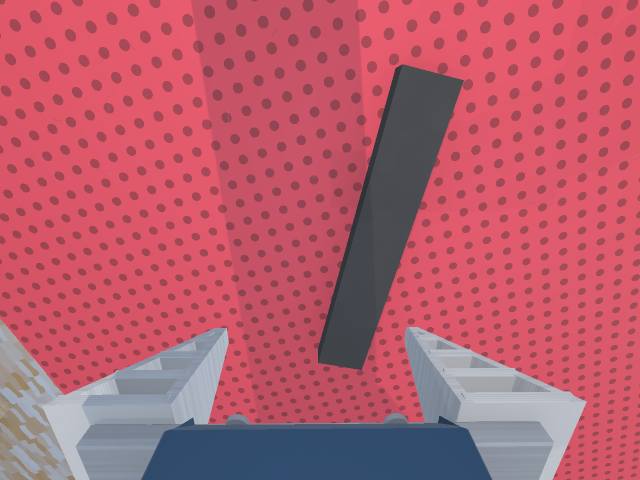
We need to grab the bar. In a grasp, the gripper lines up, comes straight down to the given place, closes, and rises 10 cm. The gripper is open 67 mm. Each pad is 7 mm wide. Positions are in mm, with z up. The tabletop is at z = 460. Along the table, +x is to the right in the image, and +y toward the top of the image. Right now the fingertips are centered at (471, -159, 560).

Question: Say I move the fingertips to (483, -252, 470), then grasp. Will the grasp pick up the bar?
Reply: Yes.
